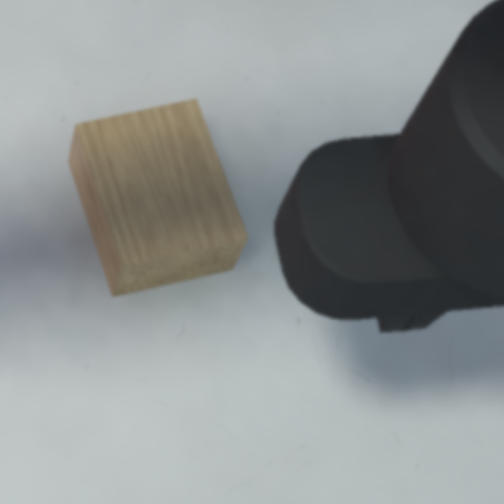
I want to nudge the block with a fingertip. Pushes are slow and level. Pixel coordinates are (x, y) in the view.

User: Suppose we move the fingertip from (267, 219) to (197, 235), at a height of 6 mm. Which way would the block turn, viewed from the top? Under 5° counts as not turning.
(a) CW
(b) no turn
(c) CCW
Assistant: a
